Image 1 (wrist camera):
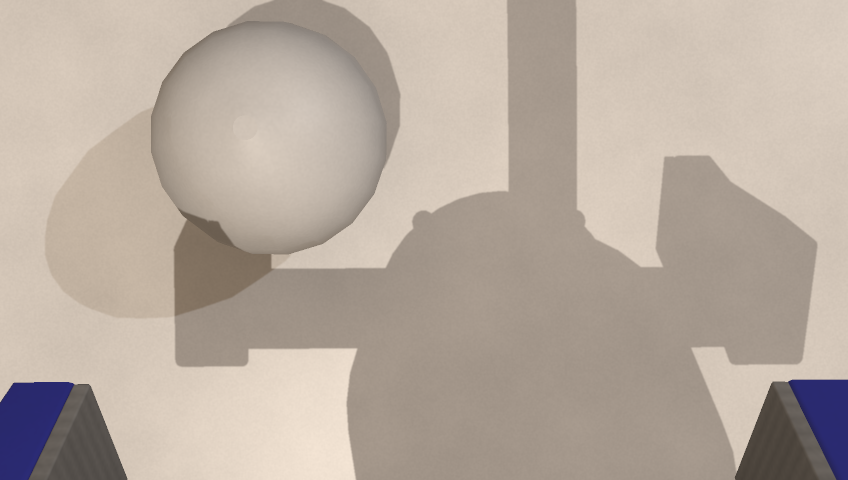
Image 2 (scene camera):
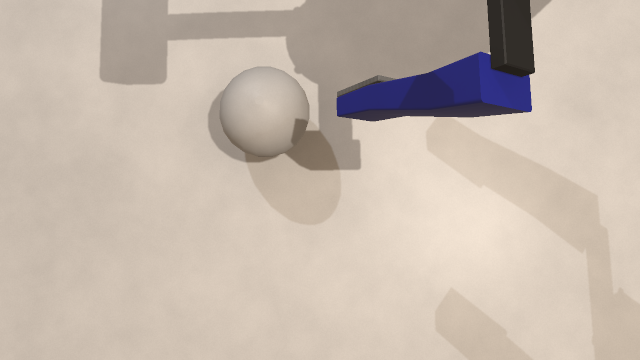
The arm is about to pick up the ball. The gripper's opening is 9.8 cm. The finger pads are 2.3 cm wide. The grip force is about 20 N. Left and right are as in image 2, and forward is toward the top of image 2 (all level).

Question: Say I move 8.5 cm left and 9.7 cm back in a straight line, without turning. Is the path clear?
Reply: Yes.
